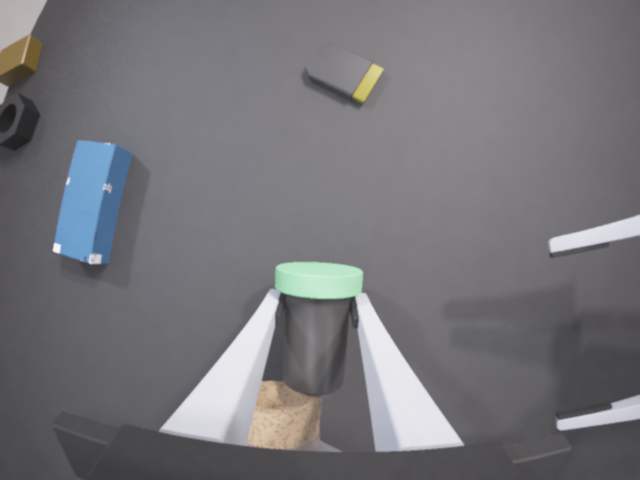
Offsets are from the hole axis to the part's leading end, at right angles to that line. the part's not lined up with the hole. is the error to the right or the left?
to the right
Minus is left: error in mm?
16.9 mm
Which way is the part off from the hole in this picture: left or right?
right
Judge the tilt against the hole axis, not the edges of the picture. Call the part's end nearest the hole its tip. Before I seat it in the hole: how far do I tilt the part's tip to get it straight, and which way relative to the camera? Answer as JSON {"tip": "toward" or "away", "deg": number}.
{"tip": "toward", "deg": 7}
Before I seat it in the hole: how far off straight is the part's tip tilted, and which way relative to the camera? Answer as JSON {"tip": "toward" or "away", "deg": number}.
{"tip": "away", "deg": 7}
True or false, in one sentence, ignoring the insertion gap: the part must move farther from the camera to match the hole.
False, it must not move farther from the camera.
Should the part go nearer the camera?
Yes
